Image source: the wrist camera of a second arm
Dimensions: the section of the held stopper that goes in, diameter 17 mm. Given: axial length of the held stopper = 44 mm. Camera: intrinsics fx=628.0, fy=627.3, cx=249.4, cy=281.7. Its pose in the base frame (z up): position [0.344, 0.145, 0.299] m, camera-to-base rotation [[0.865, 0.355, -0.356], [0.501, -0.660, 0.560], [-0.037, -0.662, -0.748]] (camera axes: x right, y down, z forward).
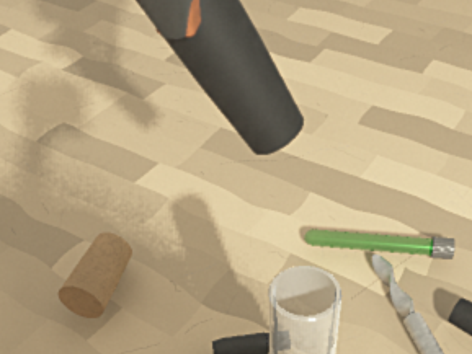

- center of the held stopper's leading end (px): [277, 133]
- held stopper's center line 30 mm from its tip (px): [208, 28]
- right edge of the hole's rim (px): [336, 292]
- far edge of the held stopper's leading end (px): [278, 116]
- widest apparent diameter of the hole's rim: 63 px
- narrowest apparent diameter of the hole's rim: 47 px
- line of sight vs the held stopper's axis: 61°
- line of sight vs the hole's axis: 41°
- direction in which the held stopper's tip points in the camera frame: [0.52, 0.60, 0.61]
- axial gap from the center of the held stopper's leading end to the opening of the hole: 43 mm
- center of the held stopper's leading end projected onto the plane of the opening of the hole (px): [277, 257]

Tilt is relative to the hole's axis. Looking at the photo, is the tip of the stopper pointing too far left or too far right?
It's pointing too far right.

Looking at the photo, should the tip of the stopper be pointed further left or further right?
It should be pointed further left.

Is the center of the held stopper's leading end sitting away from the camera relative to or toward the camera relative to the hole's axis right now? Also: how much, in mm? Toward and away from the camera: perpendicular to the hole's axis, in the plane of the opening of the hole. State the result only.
away, 13 mm

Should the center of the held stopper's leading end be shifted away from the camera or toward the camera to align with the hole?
toward

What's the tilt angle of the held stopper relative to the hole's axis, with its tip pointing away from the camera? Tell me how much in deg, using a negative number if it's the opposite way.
-1

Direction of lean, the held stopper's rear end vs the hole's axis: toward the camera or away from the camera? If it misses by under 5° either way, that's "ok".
ok

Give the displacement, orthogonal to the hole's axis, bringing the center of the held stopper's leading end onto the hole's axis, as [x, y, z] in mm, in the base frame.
[13.0, -8.1, 0.0]

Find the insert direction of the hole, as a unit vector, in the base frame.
[0.00, 0.00, -1.00]

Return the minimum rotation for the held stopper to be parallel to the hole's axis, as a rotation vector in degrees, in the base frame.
[-12, 26, 0]

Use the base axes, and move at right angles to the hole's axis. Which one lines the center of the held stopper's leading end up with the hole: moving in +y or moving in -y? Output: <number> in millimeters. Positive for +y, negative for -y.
-8
